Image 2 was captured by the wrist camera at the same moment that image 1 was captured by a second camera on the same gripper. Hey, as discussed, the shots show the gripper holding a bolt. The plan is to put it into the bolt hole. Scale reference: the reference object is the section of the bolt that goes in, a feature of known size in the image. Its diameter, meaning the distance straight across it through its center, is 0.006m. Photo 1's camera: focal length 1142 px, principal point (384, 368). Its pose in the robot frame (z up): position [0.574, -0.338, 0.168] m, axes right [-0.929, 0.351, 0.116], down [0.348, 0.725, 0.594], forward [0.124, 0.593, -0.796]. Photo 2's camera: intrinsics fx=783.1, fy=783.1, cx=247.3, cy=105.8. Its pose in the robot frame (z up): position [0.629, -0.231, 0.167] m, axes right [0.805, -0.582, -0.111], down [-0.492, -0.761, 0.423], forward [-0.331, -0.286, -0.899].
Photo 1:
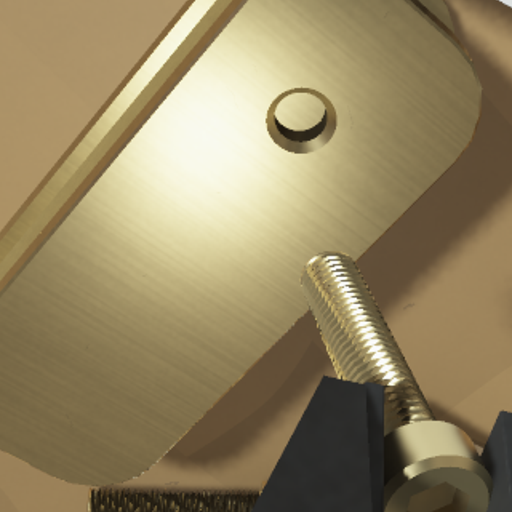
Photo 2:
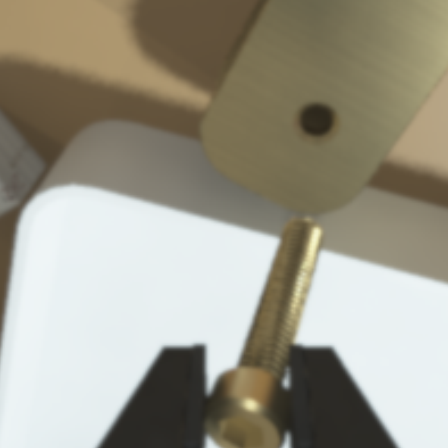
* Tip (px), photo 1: (329, 276)
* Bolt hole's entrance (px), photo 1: (301, 121)
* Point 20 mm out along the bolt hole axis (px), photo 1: (312, 199)
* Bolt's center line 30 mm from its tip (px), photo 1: (418, 470)
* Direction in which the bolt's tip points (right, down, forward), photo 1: [-0.26, -0.56, 0.79]
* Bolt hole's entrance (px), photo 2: (316, 123)
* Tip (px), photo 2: (303, 232)
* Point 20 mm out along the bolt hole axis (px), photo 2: (312, 178)
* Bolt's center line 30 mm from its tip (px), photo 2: (252, 398)
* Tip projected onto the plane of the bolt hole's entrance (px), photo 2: (312, 123)
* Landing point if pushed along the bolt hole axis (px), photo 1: (306, 122)

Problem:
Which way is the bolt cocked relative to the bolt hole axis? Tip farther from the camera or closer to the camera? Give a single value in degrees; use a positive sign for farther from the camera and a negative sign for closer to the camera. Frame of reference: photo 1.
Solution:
1

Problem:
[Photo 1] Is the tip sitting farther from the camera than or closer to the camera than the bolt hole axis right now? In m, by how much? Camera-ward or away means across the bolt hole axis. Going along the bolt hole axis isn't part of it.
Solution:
Farther, 0.0002 m

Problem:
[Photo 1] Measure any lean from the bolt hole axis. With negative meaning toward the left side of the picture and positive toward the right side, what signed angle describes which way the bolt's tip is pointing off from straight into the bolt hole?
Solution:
-9°
